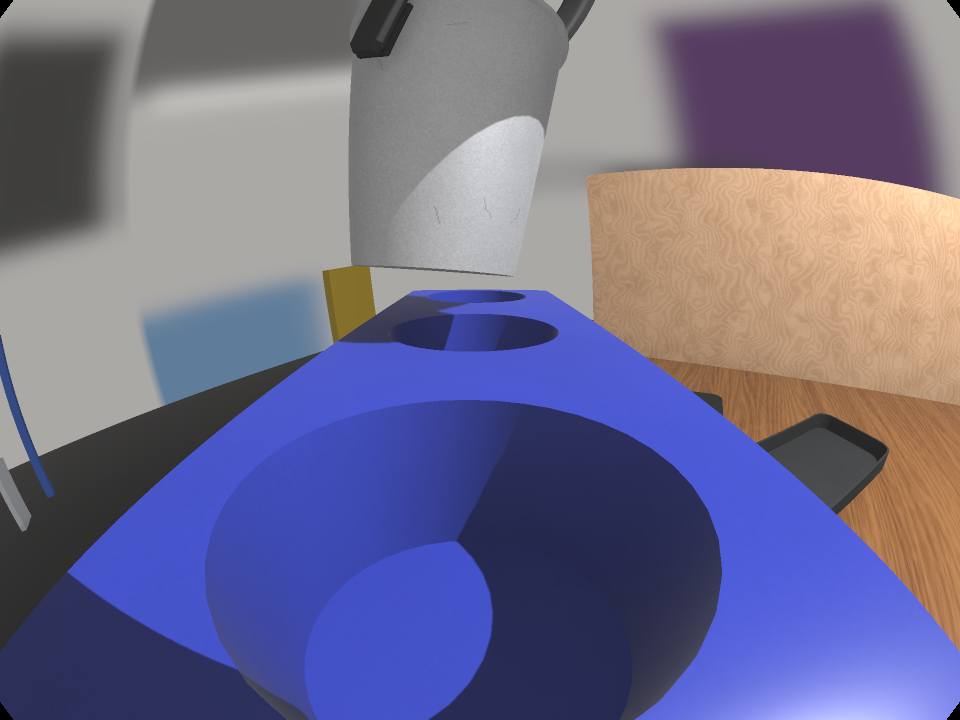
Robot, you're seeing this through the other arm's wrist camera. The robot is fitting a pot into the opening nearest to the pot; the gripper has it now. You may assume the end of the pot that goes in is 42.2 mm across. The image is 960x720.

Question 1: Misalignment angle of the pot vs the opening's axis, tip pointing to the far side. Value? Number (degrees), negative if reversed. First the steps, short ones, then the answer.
Tip at (433, 269)
50 mm back along its center line: (451, 95)
If it were straight, that would be at (433, 89)
The difference has a component of 5.1 px to the far side
At about 1.42 px/mm, that's 5.1 / 1.42 = 3.6 mm
Its rear end leans asin(3.6 / 50) = 4° that way, so its tip points to the near side
Answer: -4

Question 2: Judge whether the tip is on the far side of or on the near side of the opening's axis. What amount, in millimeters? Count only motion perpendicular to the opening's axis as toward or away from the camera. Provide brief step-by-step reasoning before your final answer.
Tip at (433, 269), opening at (473, 328)
Gap along the axis ≈ 15.7 mm
Pushed straight in, it lands at (434, 328)
Its miss has a component of 0.8 px to the far side
Scale that way ≈ 0.79 px/mm
Offset = 0.8 / 0.79 = 1.0 mm
Answer: 1.0 mm to the far side

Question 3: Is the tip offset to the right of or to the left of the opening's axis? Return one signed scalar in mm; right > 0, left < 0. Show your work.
Tip at (433, 269), opening at (473, 328)
Gap along the axis ≈ 15.7 mm
Pushed straight in, it lands at (434, 328)
Its miss has a component of 39.0 px left
Scale that way ≈ 3.75 px/mm
Offset = 39.0 / 3.75 = 10.4 mm
Answer: -10.4

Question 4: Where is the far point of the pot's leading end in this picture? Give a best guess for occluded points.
(436, 271)

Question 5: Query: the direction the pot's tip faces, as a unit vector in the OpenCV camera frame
[-0.09, 0.97, 0.22]
